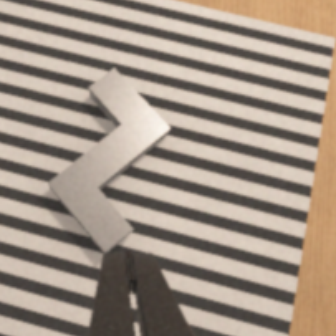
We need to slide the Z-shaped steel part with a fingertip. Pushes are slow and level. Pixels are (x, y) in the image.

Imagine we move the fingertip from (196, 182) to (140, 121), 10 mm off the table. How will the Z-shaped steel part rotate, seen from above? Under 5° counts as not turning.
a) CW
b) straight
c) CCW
c
